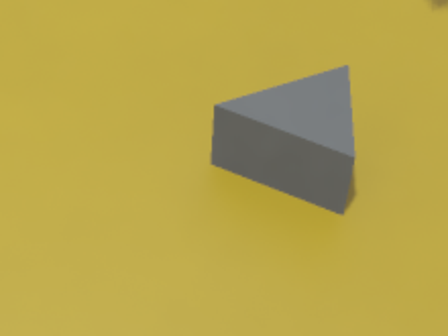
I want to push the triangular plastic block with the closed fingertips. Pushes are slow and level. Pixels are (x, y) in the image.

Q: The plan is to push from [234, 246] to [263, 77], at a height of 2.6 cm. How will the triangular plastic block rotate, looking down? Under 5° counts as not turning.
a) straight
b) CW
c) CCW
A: b

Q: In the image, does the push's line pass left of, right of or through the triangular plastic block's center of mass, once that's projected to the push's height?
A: Left of it

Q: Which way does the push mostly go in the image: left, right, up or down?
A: up
